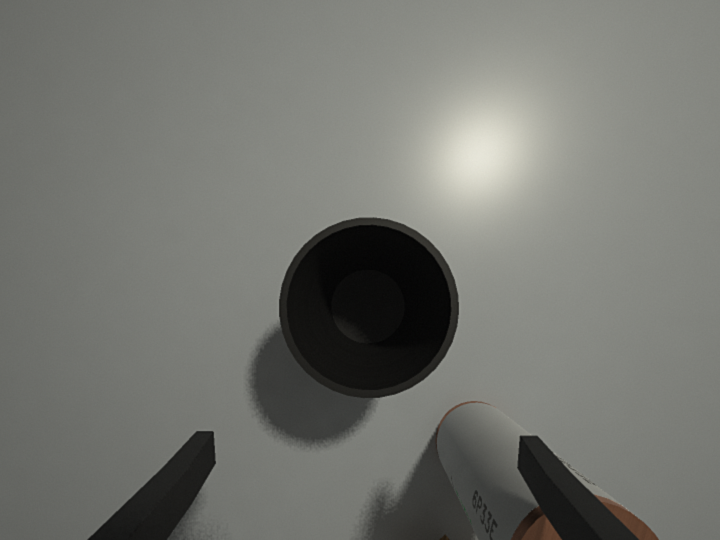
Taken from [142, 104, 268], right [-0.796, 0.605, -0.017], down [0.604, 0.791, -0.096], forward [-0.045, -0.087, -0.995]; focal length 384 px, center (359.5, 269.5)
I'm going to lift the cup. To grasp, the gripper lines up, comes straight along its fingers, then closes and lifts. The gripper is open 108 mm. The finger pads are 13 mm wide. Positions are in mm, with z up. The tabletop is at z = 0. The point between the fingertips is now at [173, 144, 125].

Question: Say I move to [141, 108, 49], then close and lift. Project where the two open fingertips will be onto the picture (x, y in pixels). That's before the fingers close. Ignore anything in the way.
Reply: [276, 310] and [467, 312]

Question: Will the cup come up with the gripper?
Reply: Yes

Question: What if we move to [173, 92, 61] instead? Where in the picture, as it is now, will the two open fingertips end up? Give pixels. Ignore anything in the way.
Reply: [206, 323] and [408, 325]

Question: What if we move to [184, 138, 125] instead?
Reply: [180, 453] and [483, 457]
